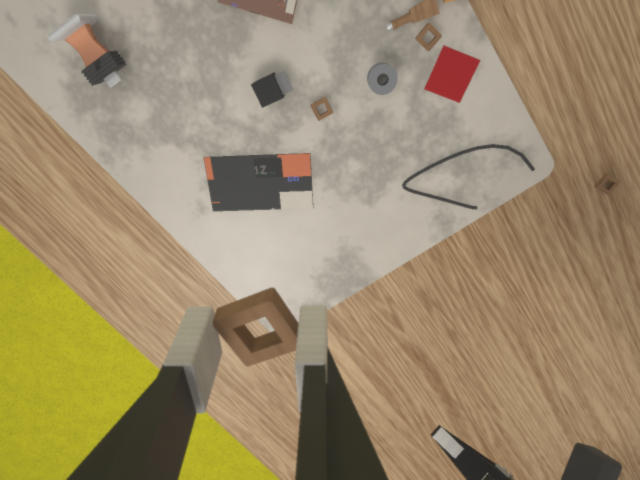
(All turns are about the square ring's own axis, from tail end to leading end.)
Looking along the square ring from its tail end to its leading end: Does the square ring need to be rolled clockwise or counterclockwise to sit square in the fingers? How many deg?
Clockwise, 24.1 degrees
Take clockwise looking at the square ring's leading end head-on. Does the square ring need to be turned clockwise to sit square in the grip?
No
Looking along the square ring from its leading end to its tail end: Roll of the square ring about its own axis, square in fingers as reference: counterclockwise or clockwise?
Clockwise
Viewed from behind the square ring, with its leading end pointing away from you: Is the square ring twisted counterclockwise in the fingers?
Yes
